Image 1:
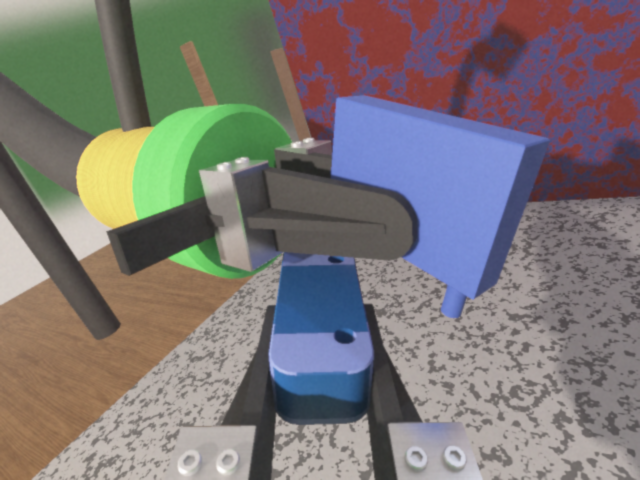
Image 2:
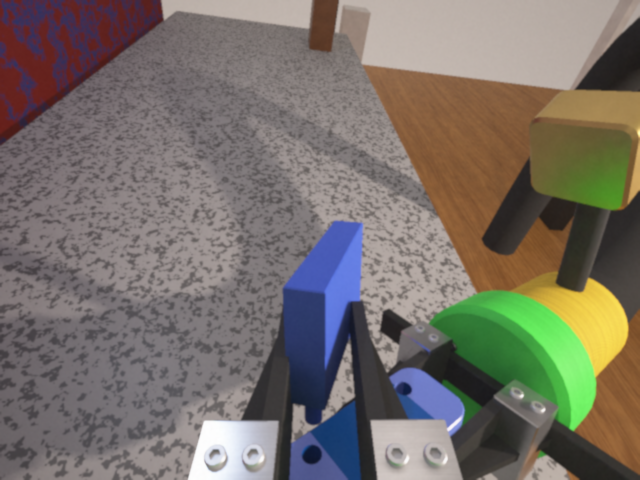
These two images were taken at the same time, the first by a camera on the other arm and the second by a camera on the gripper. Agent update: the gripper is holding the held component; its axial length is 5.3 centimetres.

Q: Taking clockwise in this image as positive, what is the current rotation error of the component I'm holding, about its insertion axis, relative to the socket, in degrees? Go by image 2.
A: -37°
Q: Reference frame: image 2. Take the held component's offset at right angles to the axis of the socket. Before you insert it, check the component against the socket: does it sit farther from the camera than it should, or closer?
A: Farther
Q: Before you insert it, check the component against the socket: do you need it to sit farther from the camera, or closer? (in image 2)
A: Closer
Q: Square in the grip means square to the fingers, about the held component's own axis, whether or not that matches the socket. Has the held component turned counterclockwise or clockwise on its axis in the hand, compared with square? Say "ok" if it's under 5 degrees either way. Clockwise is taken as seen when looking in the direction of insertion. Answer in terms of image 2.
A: Clockwise
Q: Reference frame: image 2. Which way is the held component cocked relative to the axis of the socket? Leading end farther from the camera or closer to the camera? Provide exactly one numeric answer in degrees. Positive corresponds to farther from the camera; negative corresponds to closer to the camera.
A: -5
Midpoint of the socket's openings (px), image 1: (339, 291)
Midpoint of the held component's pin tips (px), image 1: (394, 276)
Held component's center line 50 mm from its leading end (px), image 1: (423, 125)
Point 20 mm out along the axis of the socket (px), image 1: (340, 240)
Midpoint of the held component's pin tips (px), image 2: (329, 374)
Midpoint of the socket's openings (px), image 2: (361, 418)
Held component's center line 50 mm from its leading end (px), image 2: (330, 256)
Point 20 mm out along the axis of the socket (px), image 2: (364, 377)
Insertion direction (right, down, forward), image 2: [0.01, 0.90, 0.44]
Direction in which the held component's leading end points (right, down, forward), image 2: [0.00, 0.93, 0.36]
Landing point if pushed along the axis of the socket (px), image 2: (329, 385)
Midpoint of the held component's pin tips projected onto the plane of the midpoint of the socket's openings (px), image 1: (393, 290)
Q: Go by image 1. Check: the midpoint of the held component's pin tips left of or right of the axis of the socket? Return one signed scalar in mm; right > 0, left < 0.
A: 18.3
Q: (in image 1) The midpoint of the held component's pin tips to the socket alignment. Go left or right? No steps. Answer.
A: Left
